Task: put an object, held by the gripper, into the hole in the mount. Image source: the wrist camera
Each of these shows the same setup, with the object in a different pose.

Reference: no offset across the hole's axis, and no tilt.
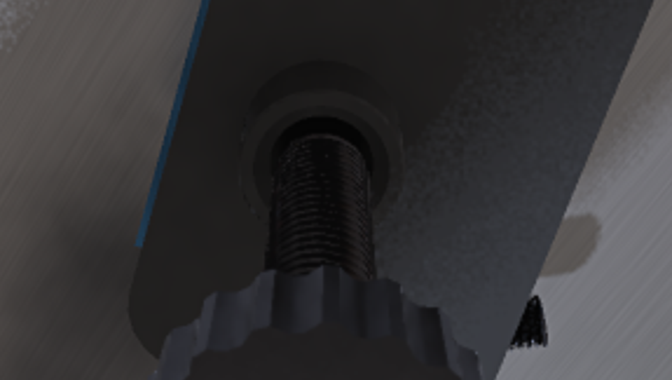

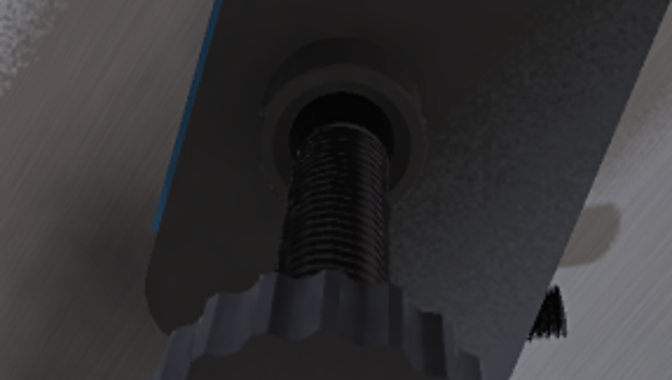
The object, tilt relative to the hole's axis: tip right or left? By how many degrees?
Right, 1.9°

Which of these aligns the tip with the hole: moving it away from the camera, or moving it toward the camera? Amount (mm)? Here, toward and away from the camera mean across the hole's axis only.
Toward, 1.9 mm
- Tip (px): (342, 164)

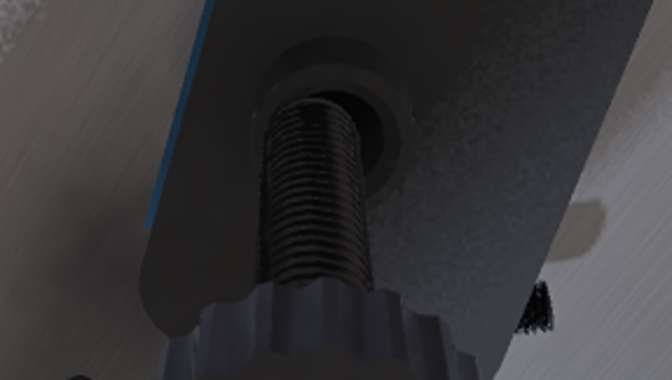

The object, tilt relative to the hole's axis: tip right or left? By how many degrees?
Left, 1.4°

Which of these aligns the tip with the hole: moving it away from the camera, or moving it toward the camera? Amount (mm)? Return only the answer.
Away, 2.2 mm
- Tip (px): (310, 138)

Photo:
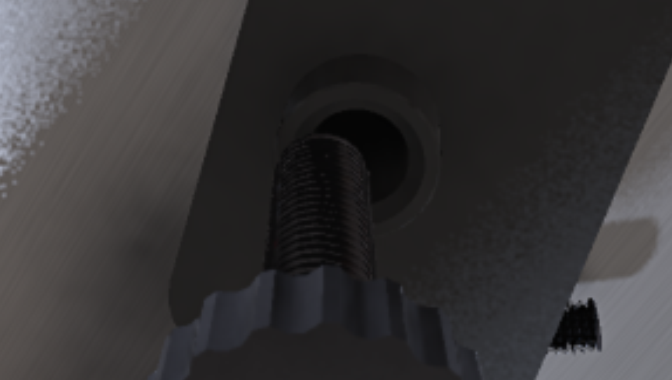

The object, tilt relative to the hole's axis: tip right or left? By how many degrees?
Left, 4.0°

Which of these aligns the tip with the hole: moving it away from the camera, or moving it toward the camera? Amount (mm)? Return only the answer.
Toward, 1.4 mm
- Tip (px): (321, 175)

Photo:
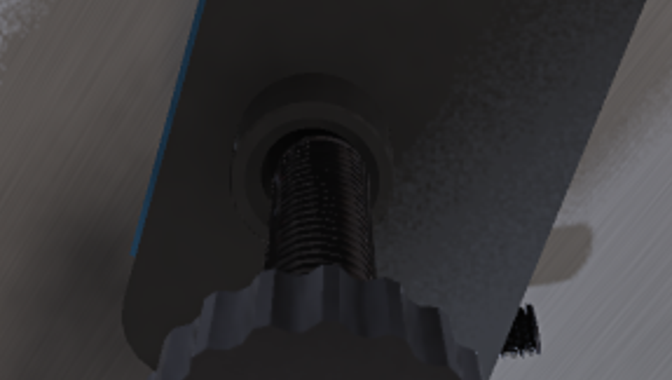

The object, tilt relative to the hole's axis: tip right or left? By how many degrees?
0.0°

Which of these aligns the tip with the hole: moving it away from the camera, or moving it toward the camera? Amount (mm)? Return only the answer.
Away, 1.7 mm
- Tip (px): (321, 177)

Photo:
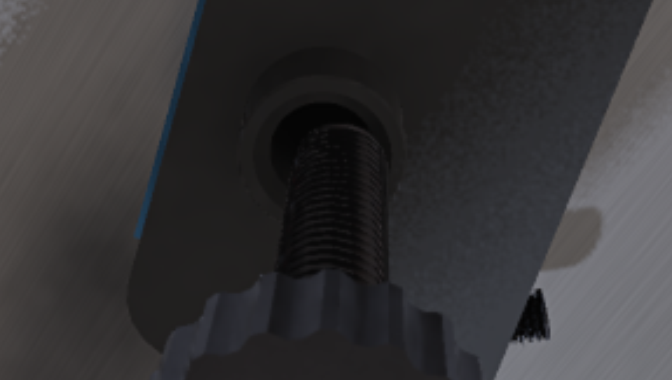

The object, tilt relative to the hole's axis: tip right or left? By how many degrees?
Right, 2.4°

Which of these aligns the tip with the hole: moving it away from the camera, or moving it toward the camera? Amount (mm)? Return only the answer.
Toward, 0.8 mm
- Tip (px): (340, 165)

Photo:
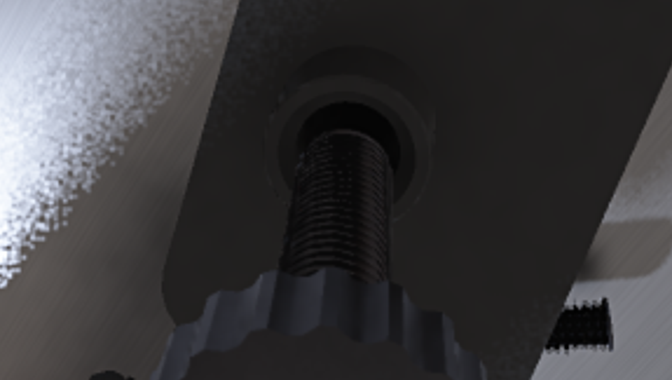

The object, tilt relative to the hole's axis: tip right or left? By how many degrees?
Left, 3.6°

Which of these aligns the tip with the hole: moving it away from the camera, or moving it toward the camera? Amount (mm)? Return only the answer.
Toward, 1.7 mm
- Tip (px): (344, 171)

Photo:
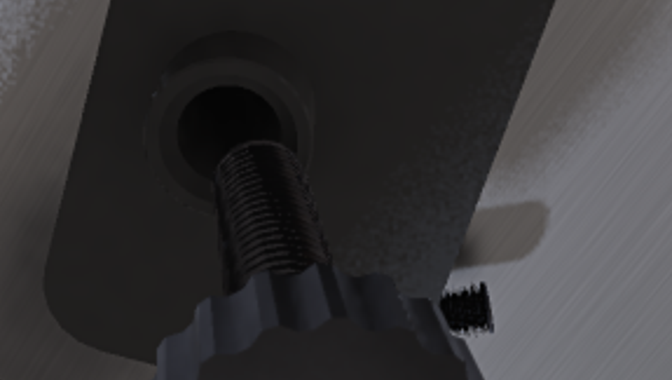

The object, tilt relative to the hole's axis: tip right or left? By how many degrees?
Left, 7.4°

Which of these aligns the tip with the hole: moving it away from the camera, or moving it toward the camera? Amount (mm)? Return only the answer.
Toward, 4.3 mm
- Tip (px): (258, 181)
